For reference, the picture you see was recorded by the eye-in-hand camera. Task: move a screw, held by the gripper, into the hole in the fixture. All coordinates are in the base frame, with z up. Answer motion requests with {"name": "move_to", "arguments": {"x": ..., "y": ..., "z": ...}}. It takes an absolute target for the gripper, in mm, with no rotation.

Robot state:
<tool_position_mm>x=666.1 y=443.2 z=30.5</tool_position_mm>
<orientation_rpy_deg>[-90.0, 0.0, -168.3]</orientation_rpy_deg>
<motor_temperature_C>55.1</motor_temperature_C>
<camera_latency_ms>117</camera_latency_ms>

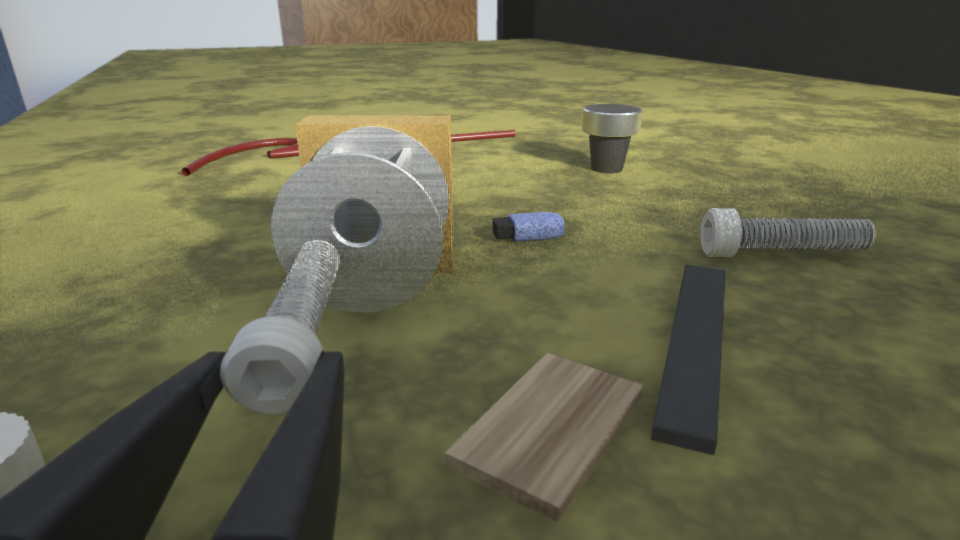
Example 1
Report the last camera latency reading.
117 ms
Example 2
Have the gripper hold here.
{"name": "move_to", "arguments": {"x": 666.1, "y": 443.2, "z": 30.5}}
